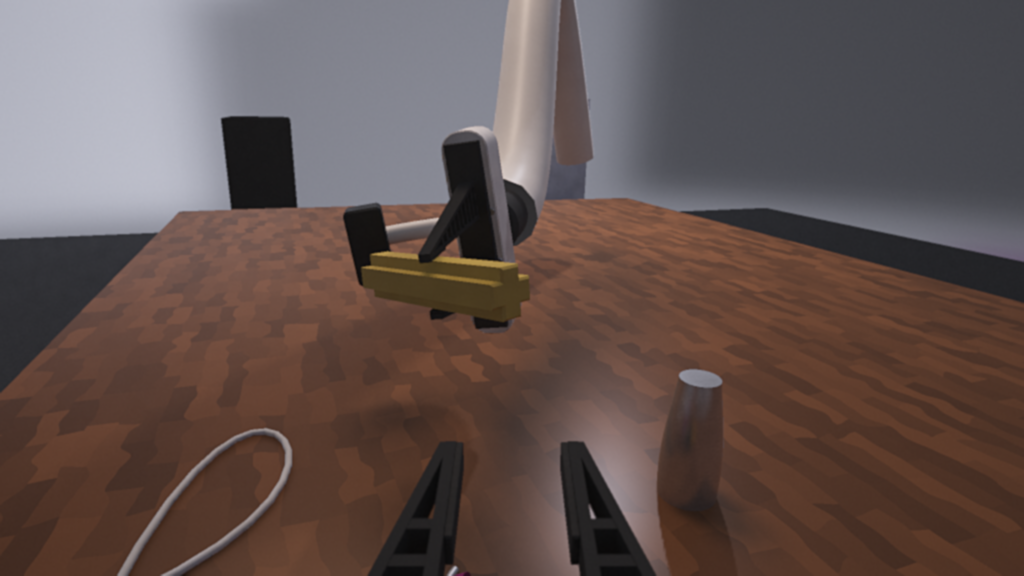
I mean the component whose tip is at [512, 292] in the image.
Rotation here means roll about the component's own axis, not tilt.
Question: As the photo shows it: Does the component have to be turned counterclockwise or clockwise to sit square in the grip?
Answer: counterclockwise
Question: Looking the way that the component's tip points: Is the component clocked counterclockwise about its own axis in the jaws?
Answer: yes
